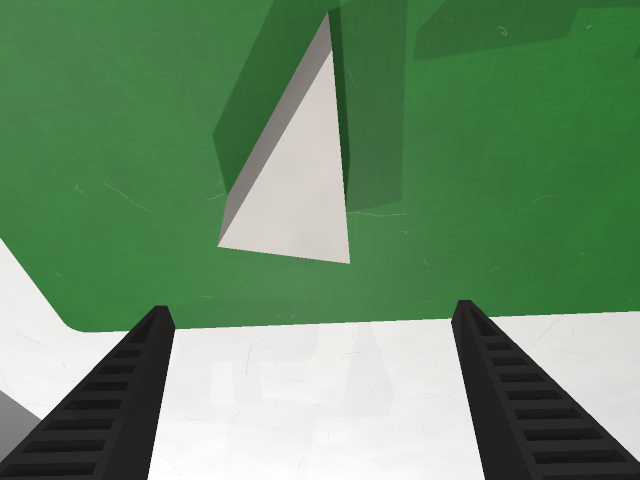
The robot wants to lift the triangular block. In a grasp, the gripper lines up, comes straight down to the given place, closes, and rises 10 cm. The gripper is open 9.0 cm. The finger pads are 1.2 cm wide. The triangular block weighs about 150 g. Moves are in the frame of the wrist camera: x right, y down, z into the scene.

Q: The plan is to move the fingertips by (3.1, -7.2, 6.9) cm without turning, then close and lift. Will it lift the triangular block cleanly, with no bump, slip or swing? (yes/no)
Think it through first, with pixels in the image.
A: Open fingertips: (287, 138) and (476, 136)
Their height above the table: 2.5 cm
Way in: a finger hits the triangular block at (286, 169).
Answer: no

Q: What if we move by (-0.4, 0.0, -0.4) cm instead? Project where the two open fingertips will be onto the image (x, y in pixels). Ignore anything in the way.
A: (155, 318) and (447, 313)

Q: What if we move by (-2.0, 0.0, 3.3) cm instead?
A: (147, 301) and (377, 297)

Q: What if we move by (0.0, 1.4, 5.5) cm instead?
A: (213, 327) and (416, 323)

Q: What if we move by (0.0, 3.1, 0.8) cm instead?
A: (179, 406) and (447, 400)

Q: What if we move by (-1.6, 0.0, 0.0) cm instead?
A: (121, 316) and (404, 311)

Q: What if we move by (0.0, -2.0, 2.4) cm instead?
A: (193, 251) and (435, 247)

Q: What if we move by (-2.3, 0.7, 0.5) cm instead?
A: (106, 334) and (380, 329)
